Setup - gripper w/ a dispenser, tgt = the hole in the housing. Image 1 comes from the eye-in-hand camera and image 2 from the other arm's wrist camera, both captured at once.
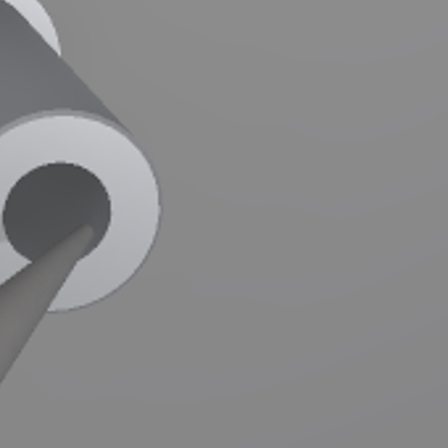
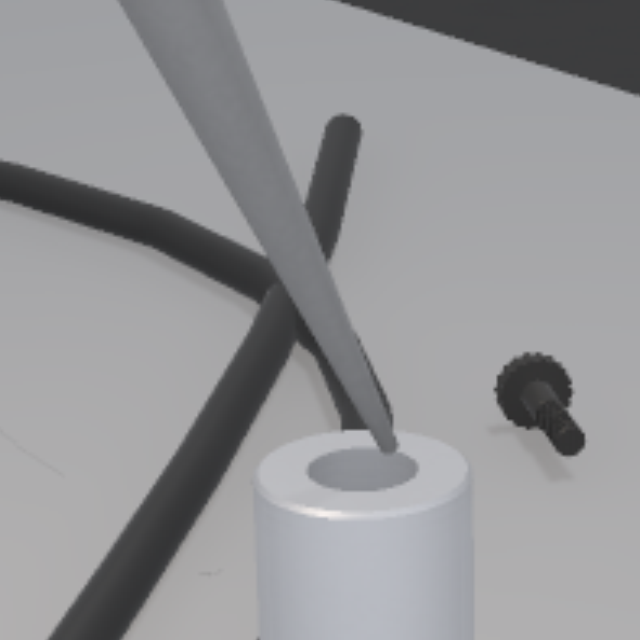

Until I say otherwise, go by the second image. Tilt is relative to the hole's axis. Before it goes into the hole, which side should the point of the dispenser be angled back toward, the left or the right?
It should be angled back toward the left.

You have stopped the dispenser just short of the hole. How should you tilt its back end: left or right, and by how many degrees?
Right, 19°

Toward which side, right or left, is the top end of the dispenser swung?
left

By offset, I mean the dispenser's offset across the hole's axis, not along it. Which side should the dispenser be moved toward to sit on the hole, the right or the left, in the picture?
left

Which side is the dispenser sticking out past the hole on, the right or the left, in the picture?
right

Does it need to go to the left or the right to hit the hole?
left

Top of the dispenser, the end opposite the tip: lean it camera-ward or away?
Away

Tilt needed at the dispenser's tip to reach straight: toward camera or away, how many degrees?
Toward, 17°
